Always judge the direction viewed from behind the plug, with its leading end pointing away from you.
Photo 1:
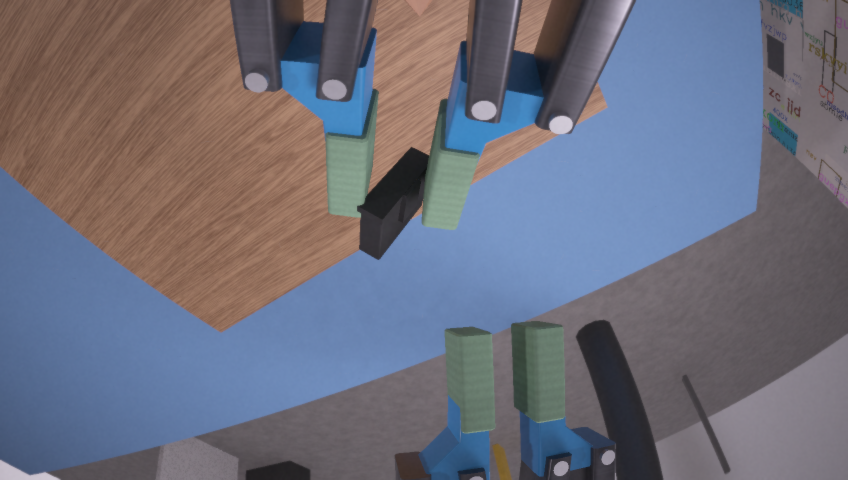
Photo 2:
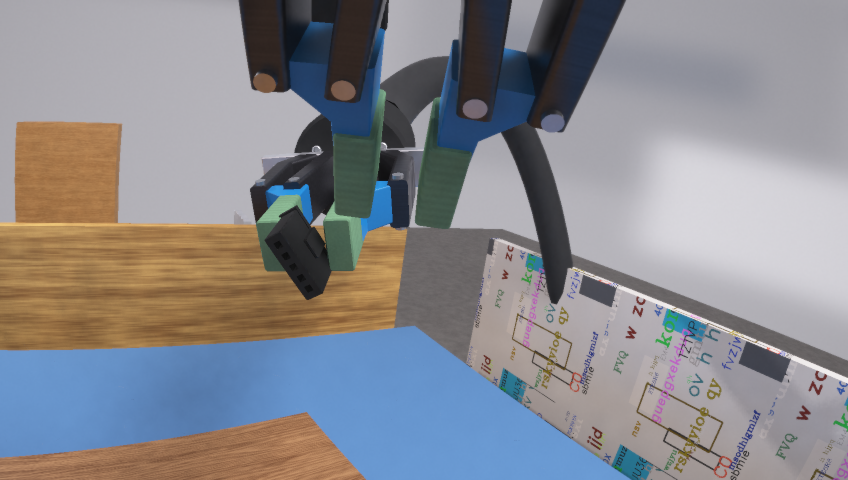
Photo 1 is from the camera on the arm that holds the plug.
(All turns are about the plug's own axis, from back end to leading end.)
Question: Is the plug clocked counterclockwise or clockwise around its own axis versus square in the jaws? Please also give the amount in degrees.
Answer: Clockwise, 26 degrees
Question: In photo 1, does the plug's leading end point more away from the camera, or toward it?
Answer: Away
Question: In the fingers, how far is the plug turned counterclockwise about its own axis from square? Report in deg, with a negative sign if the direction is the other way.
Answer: -26
